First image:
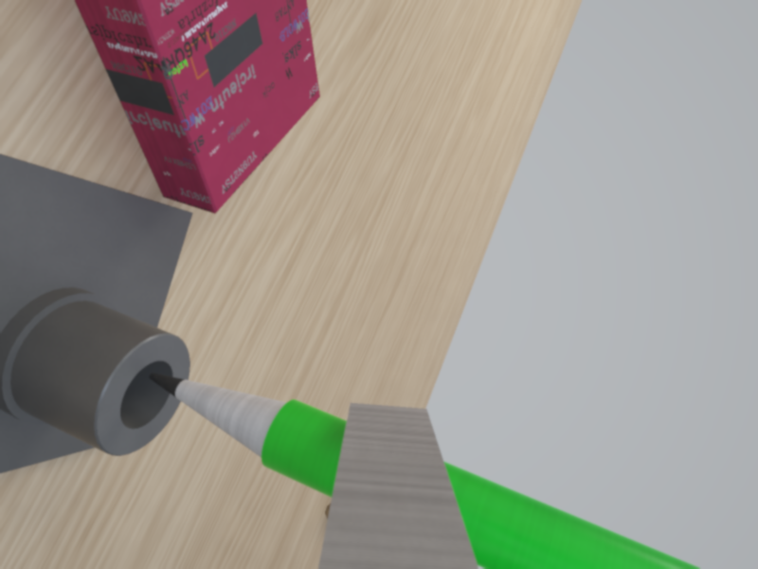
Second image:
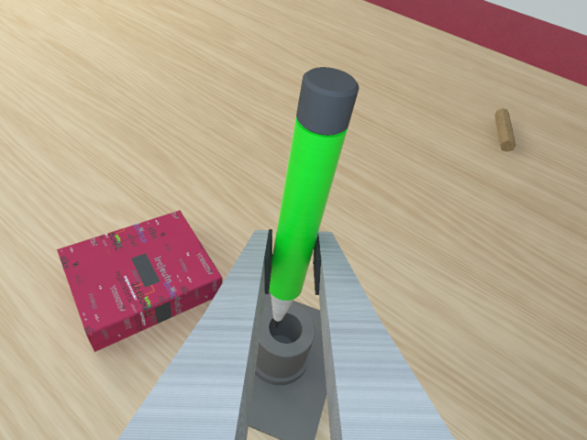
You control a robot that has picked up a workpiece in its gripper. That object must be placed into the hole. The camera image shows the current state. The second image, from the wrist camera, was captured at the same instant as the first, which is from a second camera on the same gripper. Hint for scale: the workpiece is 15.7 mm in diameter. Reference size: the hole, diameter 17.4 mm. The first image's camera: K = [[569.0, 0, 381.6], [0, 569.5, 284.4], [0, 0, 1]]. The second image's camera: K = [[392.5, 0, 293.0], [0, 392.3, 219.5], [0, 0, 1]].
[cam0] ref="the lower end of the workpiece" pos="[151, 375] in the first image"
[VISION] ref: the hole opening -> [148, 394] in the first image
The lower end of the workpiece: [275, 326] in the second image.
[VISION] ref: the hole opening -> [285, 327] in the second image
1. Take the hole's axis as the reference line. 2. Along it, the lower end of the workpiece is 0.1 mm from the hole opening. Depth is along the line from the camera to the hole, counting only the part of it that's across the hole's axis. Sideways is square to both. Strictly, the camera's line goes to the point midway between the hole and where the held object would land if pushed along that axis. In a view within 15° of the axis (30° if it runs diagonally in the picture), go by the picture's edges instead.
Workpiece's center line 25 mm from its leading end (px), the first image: [238, 413]
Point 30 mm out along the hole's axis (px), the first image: [252, 441]
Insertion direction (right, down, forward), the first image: [-0.91, -0.30, 0.29]
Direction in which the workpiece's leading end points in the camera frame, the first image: [-0.91, -0.30, 0.29]
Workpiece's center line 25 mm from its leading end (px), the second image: [281, 299]
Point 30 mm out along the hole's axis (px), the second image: [294, 295]
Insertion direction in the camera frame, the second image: [-0.14, 0.69, 0.71]
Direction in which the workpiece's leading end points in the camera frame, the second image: [-0.14, 0.69, 0.71]
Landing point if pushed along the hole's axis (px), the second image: [275, 326]
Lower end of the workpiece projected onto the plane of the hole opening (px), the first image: [151, 375]
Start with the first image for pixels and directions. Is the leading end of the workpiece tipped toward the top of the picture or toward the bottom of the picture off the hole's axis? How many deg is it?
0.0°
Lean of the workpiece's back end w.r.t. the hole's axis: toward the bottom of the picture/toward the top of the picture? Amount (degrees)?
0.0°
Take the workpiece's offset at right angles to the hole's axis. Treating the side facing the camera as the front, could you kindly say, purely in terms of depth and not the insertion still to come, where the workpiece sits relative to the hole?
In front of it
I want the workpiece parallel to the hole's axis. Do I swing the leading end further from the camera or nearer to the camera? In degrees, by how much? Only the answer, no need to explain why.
0.0°
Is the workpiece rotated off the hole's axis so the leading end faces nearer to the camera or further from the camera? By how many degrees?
0.0°
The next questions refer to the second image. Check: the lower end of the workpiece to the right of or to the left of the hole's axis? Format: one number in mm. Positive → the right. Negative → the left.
-5.1
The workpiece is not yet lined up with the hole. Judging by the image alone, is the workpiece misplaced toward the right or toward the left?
Toward the left
